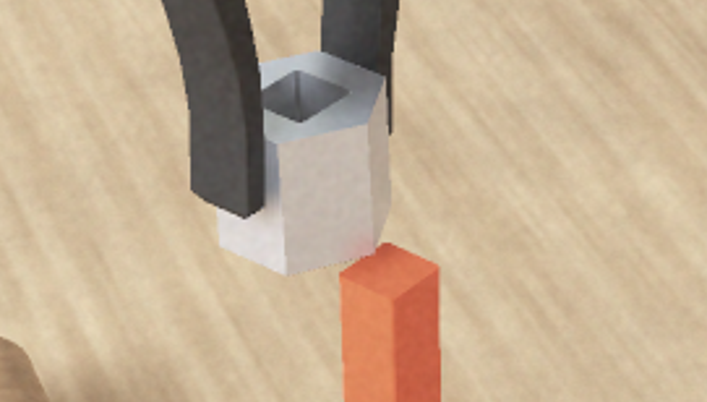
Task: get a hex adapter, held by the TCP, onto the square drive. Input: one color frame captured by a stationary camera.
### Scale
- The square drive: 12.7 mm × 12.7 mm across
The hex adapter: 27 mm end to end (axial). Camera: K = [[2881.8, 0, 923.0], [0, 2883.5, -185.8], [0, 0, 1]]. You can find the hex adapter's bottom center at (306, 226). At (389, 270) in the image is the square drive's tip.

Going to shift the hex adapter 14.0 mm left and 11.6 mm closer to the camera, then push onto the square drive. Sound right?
No. That move goes the wrong way. Shift the hex adapter 14.0 mm right and 11.6 mm closer to the camera. Then guide it straight on.
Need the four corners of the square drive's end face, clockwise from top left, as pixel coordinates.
(337, 274), (386, 241), (441, 266), (392, 300)
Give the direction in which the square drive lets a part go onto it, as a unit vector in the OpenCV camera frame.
[-0.06, 0.90, 0.44]
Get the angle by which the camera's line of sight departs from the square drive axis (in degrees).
55°
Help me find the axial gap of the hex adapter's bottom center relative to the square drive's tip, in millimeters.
2.3 mm
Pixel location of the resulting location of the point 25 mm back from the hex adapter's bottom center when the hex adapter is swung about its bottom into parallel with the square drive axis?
(302, 106)
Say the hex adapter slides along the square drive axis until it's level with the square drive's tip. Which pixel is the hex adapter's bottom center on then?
(307, 237)
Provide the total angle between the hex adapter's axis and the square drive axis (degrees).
1°
